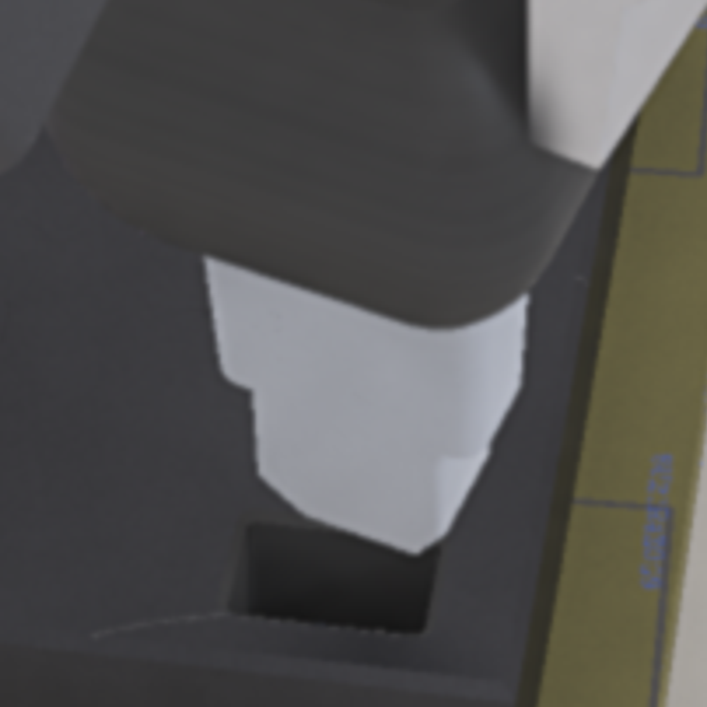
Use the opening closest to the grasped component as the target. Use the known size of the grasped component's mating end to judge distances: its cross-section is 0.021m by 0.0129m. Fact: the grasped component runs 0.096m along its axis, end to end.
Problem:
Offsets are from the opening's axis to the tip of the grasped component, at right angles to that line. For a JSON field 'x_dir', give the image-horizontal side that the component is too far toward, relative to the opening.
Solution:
right
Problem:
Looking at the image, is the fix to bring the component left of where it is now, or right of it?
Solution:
The fix is to bring it left.
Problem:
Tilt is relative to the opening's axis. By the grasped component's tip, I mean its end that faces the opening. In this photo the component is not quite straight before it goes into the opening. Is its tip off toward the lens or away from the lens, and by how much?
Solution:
Away from the lens, 6°
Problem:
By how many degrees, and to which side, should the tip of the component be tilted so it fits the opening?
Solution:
2° to the left
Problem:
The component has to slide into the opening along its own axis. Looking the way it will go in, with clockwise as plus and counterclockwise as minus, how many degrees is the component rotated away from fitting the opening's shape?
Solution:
+15°
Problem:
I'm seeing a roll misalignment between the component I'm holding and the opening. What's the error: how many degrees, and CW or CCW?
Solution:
15° CW
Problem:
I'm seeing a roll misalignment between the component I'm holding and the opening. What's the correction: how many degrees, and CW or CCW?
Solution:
15° CCW
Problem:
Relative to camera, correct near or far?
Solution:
Far
